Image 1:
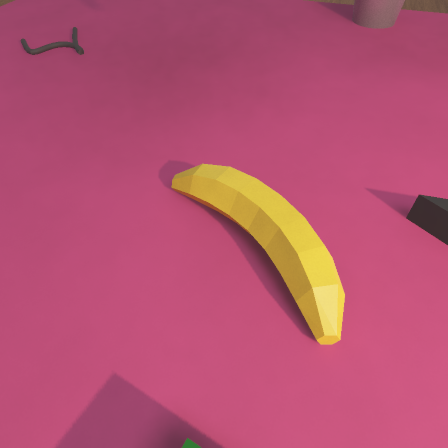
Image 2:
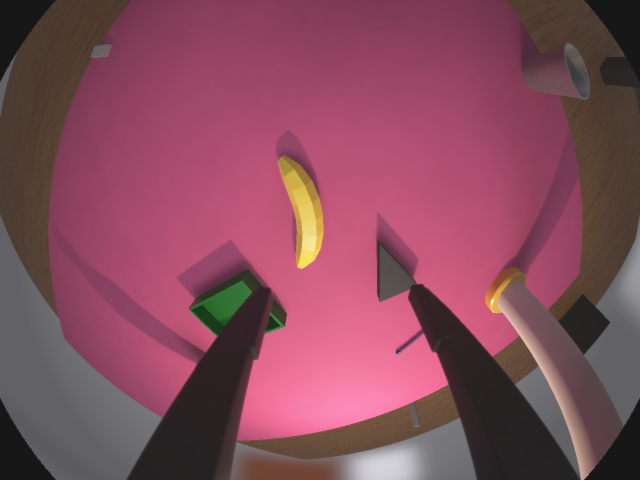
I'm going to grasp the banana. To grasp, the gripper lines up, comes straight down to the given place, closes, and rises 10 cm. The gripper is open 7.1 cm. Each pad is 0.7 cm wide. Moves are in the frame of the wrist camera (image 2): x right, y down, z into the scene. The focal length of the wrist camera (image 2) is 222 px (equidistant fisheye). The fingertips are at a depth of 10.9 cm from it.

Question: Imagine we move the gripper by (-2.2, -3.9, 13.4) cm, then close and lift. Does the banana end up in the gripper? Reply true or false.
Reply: true

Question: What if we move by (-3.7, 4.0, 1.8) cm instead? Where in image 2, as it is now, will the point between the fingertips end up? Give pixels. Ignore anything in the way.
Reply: (279, 348)

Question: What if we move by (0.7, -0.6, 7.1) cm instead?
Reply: (341, 266)
